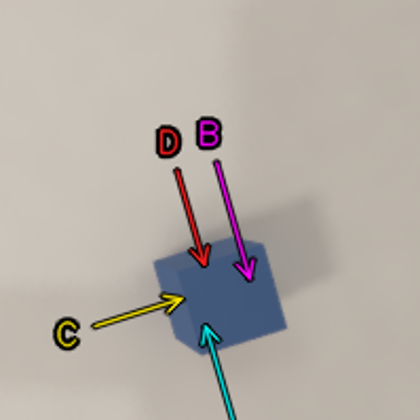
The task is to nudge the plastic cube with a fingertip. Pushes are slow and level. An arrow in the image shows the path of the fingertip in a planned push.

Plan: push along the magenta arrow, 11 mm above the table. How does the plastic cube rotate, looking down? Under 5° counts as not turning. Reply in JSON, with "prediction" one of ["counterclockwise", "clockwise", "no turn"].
{"prediction": "clockwise"}
